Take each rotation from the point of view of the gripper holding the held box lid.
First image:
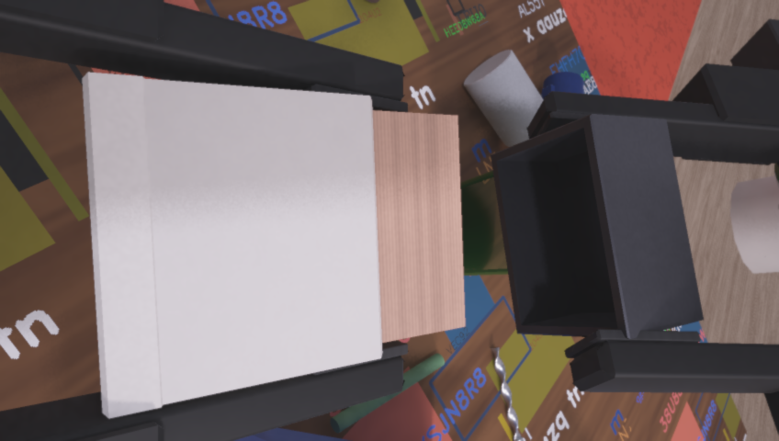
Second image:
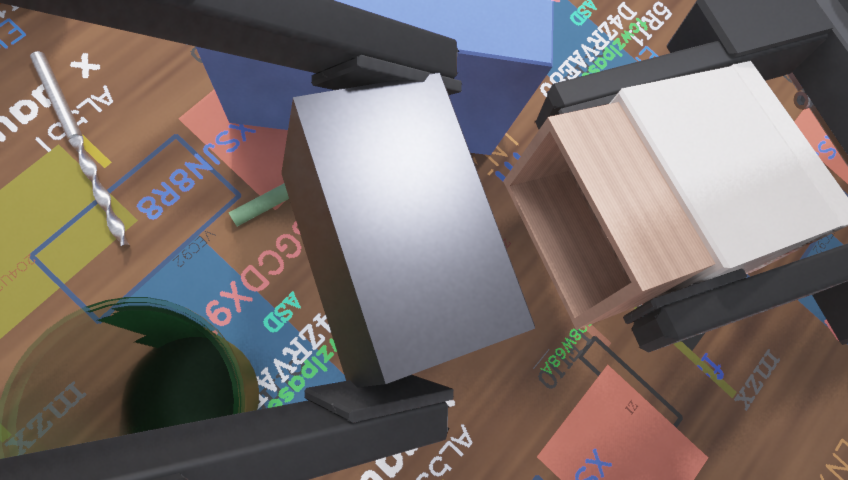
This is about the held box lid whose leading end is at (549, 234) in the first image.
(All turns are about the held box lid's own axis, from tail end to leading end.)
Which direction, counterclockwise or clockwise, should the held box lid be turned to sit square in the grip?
Clockwise
